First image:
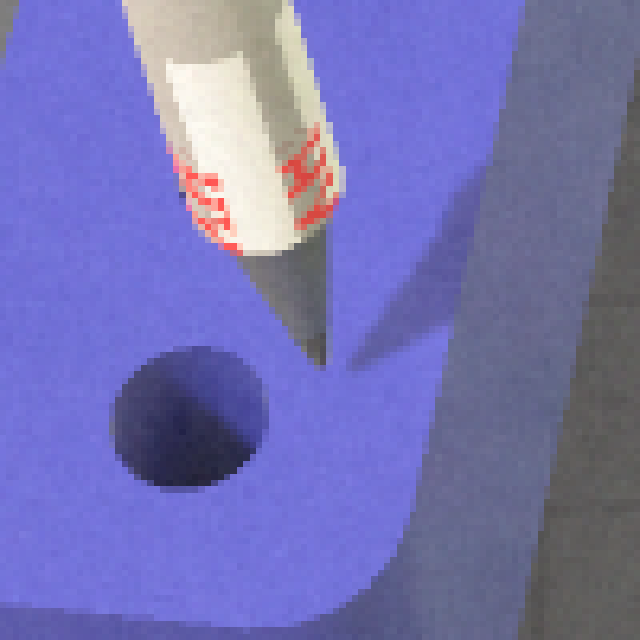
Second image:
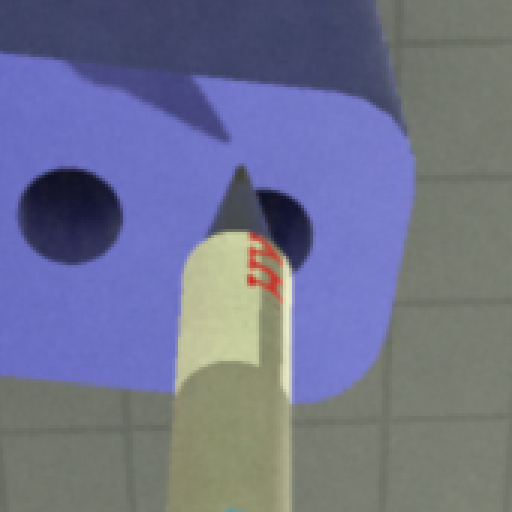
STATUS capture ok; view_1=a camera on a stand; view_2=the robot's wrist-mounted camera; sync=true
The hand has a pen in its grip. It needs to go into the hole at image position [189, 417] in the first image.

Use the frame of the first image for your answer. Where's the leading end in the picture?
(320, 362)

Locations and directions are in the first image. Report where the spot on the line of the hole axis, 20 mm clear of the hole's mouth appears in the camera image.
(140, 245)

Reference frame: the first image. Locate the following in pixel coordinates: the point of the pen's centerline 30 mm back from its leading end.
(227, 65)

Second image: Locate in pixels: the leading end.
(241, 168)

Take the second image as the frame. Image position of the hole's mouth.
(261, 237)

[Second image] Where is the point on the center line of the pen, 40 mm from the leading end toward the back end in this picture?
(231, 439)

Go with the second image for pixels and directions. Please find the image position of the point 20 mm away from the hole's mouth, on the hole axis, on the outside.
(274, 350)

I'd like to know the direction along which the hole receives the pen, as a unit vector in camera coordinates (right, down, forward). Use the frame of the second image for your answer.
[-0.07, -0.65, 0.75]

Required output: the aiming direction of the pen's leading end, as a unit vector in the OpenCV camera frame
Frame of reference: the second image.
[0.00, -0.69, 0.72]

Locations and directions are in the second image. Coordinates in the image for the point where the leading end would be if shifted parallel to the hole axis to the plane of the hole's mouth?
(239, 154)

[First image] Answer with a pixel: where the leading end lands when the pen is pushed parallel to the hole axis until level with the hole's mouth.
(326, 385)

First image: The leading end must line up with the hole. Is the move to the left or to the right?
Left

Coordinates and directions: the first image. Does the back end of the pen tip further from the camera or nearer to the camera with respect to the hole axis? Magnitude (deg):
Further, 5°
